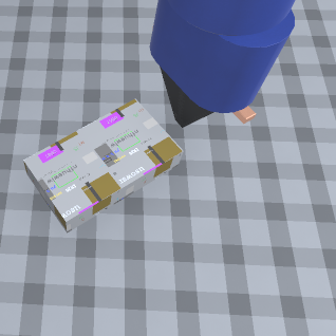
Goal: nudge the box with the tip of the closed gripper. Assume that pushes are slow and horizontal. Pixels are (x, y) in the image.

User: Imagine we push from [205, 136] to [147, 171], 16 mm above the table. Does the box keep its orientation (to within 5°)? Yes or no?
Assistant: No
